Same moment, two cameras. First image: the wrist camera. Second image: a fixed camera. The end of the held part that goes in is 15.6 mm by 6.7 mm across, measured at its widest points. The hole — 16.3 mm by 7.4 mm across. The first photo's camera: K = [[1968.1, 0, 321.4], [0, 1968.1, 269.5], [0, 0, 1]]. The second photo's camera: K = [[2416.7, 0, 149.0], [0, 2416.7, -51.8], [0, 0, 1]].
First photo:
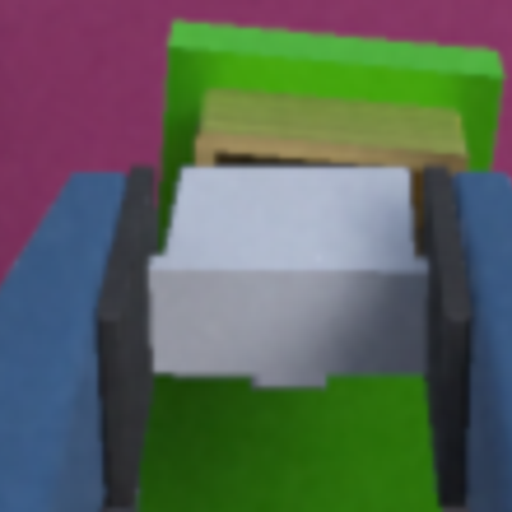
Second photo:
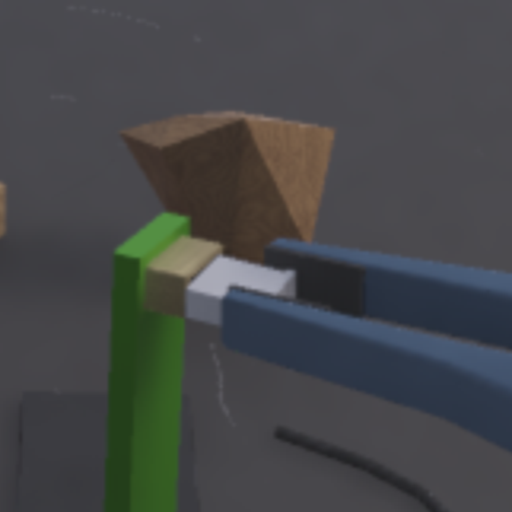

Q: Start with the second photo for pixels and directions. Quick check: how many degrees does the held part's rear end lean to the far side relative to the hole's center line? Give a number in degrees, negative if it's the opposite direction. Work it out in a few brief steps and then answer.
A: If it were straight, the held part would be seen about 69° from end-on
It's seen about 69° from end-on
Its rear end leans 69 - 69 = 0°
Answer: 0
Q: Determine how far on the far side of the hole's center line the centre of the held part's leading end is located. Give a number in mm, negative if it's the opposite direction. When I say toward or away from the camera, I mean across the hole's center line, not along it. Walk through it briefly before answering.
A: The second photo: leading end at [201, 285], hole at [204, 281]
The first photo: leading end at [296, 210], hole at [326, 210]
Let g be the gap along the axis, d the offset away from the second photo's camera, and s the offset downward in the second photo
s ≈ 1.0 mm
In the second photo it looks -0.4 mm out along the axis: 0.93 g + 0.36 d = -0.4
In the first photo it looks -2.2 mm across the axis (right is positive): 0.85 d - 0.53 s = -2.2
Solving: g = 0.3 mm, d = -2.0 mm
Answer: -2.0
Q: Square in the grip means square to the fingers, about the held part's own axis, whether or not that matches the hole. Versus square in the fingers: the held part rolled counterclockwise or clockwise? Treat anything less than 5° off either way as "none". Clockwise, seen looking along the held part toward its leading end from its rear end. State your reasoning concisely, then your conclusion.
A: Across its leading end, its midline runs from [201, 299] to [201, 271]
Square in the fingers, that would run from [201, 299] to [201, 271]
So it's rolled about 0°
Answer: none
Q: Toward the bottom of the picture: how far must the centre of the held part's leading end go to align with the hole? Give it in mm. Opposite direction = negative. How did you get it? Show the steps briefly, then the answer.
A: Leading end at [201, 285], hole at [204, 281]
Gap along the axis ≈ 0.3 mm
Pushed straight in, it lands at [200, 285]
Its miss has a component of 4.8 px toward the bottom of the picture
Scale that way ≈ 4.8 px/mm
Offset = 4.8 / 4.8 = 1.0 mm
Answer: -1.0
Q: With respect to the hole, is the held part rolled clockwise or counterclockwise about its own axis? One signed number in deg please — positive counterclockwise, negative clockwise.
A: 5
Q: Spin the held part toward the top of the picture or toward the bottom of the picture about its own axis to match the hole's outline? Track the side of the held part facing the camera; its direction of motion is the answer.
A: Up
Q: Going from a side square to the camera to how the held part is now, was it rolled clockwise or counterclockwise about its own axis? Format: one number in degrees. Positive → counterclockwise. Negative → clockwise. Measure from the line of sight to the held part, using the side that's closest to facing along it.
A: 32
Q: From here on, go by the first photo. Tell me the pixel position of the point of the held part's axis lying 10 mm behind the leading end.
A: [292, 270]
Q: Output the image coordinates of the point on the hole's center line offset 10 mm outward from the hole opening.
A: [327, 269]
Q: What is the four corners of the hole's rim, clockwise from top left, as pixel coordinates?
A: [215, 151], [448, 172], [435, 268], [207, 248]
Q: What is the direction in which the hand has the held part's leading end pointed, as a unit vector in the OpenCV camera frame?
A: [0.01, -0.42, 0.91]
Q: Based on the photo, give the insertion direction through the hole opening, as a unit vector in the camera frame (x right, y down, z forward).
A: [0.00, -0.41, 0.91]
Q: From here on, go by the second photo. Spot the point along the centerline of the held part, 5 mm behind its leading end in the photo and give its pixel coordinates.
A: [222, 291]
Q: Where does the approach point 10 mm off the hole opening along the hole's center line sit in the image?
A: [247, 291]
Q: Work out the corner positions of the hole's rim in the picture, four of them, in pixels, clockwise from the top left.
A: [188, 279], [220, 251], [219, 283], [187, 312]
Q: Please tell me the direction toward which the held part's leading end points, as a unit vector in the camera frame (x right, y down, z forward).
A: [-0.90, -0.17, 0.41]
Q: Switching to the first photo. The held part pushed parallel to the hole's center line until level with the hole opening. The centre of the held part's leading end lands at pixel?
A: [296, 208]
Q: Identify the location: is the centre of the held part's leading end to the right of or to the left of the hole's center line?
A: Left
